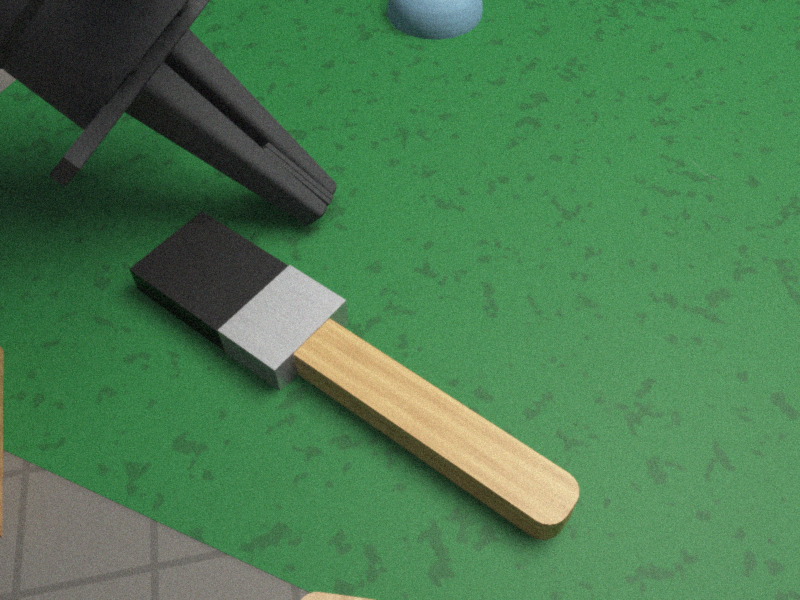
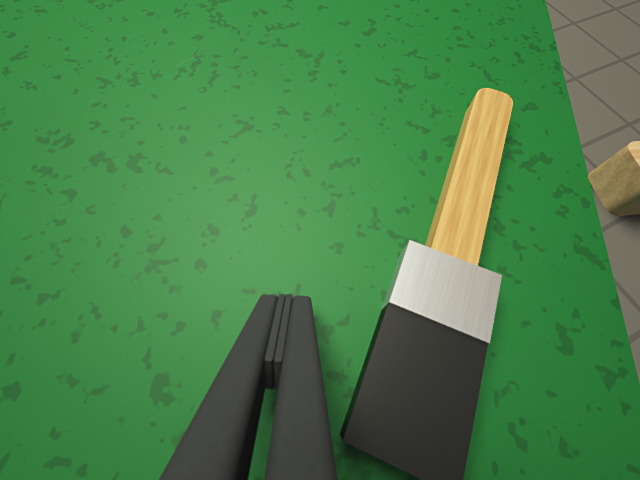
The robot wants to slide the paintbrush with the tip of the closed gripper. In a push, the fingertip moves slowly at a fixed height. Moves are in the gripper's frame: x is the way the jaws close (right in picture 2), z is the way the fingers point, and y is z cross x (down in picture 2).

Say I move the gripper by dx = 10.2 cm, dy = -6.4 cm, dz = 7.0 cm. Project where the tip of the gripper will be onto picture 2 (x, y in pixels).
(502, 123)

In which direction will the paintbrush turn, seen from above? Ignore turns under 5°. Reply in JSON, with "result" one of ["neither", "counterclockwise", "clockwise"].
{"result": "clockwise"}
